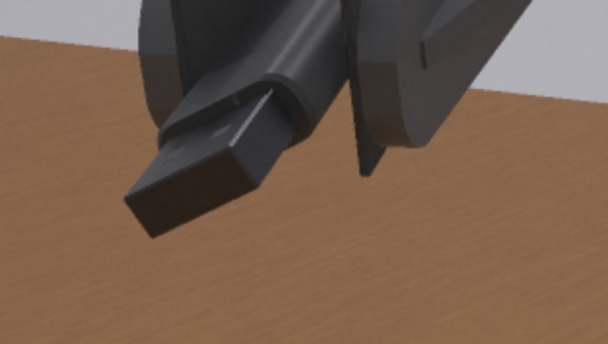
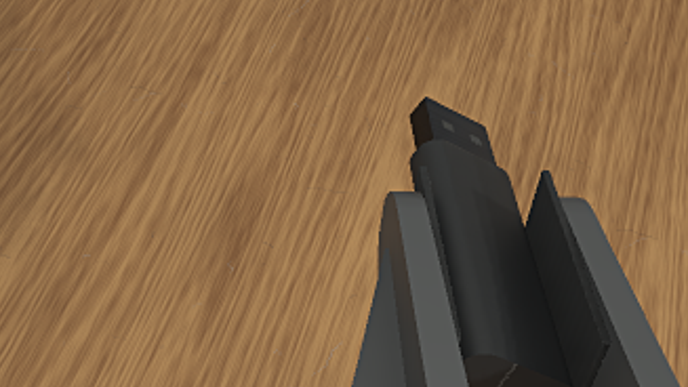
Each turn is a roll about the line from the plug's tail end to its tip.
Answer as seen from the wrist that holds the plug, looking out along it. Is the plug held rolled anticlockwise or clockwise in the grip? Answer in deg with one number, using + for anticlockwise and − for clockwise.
-27.8
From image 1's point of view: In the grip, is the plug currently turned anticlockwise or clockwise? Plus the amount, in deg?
27.8 deg anticlockwise
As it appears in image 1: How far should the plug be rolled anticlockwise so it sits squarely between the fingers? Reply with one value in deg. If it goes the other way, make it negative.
-27.8
